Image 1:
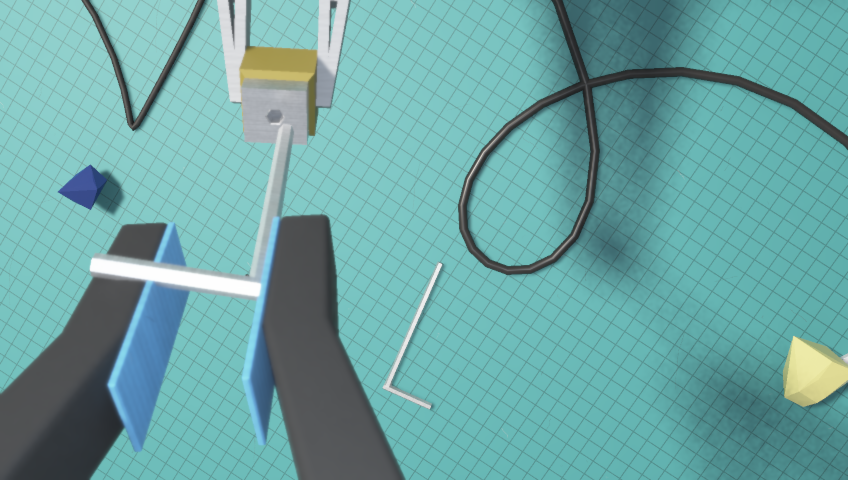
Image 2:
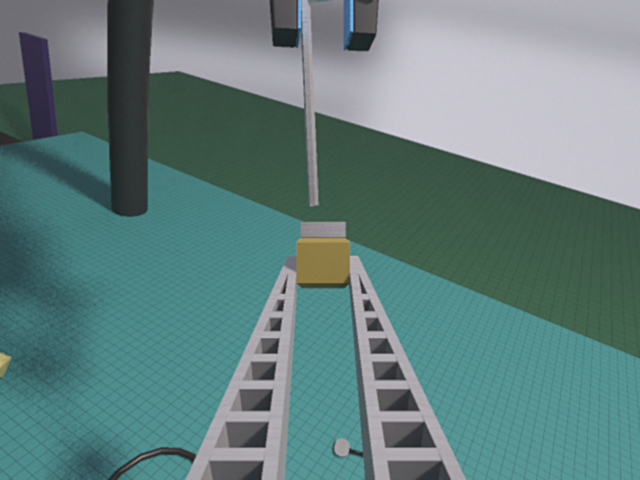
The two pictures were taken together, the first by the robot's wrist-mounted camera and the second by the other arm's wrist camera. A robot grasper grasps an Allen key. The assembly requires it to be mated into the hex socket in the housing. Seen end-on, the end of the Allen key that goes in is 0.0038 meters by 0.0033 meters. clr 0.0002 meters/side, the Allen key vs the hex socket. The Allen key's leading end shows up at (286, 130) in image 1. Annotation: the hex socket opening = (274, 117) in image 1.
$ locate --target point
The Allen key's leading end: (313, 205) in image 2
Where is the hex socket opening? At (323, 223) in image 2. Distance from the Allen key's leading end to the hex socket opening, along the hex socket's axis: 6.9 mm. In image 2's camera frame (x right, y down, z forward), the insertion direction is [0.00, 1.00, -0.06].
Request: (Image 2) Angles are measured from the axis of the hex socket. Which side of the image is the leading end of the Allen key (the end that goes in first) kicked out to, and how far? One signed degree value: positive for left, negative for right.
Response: -2°
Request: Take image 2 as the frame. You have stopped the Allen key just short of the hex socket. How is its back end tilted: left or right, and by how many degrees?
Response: Left, 2°
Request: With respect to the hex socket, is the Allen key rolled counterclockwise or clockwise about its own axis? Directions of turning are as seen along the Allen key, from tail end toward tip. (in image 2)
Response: Clockwise
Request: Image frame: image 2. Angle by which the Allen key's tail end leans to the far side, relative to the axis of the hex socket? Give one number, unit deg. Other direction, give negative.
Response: -9
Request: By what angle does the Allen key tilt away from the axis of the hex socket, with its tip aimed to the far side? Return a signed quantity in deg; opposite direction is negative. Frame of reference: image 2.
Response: 9
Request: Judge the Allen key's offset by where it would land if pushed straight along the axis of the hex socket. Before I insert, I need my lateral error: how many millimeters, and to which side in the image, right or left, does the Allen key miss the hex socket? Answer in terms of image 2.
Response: 3.6 mm, left
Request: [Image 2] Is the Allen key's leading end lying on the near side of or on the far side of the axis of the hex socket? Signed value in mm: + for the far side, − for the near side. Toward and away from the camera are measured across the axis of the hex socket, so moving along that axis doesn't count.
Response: -0.3
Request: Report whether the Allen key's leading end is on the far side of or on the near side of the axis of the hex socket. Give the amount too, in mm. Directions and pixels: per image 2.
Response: Near side, 0.3 mm
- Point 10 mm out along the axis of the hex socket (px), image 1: (270, 136)
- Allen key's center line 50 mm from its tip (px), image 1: (270, 220)
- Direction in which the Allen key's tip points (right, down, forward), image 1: [-0.09, -0.47, 0.88]
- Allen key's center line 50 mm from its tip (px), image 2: (307, 69)
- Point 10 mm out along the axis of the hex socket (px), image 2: (323, 197)
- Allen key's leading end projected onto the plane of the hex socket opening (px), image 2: (313, 223)
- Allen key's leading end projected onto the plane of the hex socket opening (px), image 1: (289, 116)
